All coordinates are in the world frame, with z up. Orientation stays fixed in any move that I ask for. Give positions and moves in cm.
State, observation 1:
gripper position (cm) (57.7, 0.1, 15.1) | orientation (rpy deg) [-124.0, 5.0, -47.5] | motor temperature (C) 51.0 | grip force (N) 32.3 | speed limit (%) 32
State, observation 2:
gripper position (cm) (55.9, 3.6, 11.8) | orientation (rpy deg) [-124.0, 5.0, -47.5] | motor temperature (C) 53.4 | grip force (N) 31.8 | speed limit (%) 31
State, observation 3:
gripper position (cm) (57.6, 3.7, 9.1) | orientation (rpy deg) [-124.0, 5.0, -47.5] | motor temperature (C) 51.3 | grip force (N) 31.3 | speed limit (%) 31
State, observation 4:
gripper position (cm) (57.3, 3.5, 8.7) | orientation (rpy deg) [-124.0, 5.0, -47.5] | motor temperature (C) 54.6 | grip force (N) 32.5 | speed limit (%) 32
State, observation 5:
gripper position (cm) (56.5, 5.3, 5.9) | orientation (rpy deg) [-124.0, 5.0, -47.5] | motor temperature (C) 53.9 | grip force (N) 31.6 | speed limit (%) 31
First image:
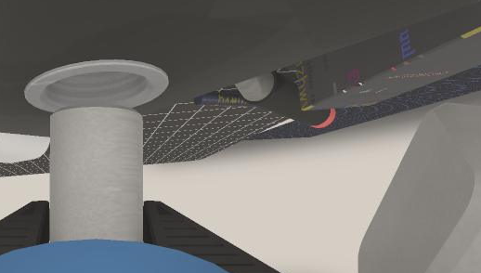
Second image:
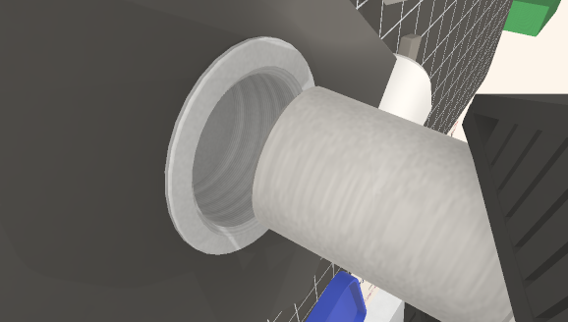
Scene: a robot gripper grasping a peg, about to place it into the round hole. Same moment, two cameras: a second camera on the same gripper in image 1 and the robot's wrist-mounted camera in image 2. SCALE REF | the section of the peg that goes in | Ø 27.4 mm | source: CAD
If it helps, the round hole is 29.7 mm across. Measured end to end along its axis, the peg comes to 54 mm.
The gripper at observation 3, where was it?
(57.6, 3.7, 9.1)

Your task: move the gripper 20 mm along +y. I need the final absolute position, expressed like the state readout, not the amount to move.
(56.5, 7.3, 5.9)

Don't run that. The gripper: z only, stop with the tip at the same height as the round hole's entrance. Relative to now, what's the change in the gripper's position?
(0.0, 0.0, -0.5)
